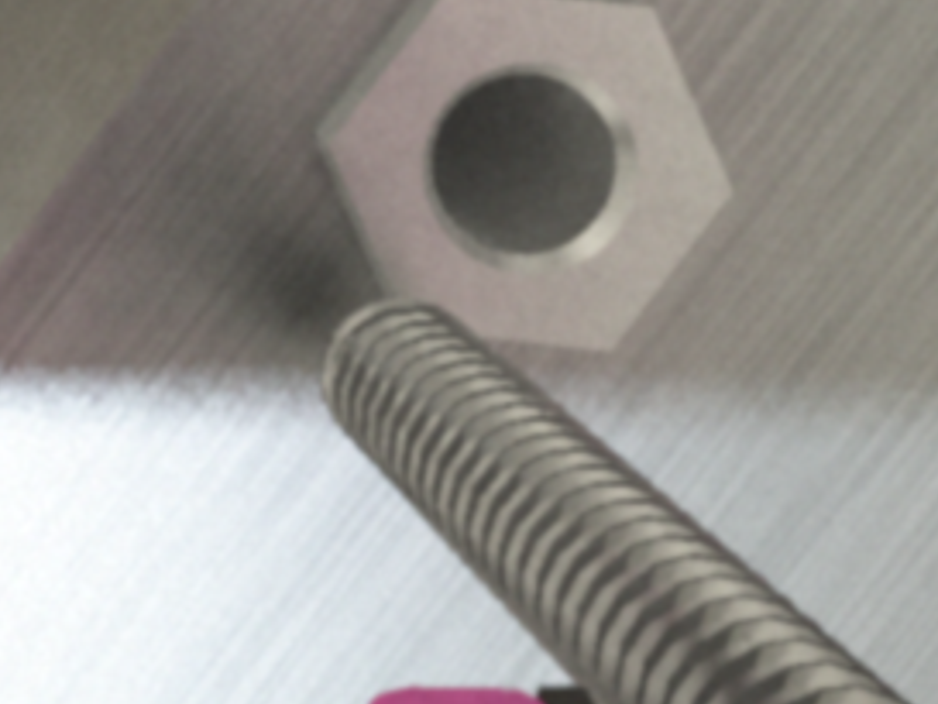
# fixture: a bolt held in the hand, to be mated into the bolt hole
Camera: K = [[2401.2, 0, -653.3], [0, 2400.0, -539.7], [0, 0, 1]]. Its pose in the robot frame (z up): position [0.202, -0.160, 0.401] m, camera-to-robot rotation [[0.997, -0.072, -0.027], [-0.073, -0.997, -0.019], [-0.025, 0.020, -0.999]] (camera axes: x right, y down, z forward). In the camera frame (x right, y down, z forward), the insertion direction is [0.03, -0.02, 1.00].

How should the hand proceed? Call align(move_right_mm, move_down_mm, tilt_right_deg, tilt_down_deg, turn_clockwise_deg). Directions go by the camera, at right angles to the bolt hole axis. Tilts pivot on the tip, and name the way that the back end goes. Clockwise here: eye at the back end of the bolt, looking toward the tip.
align(7.8, -8.8, -1, -1, 0)
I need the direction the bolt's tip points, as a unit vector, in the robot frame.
[-0.02, 0.01, -1.00]
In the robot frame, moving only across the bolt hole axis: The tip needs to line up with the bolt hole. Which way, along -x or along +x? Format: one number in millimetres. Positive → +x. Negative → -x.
+8
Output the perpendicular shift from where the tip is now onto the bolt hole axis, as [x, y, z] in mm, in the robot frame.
[8.4, 8.3, 0.0]
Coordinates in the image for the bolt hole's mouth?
(530, 168)
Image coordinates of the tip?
(399, 374)
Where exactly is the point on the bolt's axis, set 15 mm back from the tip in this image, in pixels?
(554, 523)
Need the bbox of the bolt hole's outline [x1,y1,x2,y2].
[437, 77, 623, 260]
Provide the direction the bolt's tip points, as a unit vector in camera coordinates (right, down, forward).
[0.01, -0.03, 1.00]
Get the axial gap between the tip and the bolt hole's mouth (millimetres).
4
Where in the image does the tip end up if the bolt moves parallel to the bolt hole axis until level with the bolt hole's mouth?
(369, 345)
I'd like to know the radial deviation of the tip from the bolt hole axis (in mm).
12
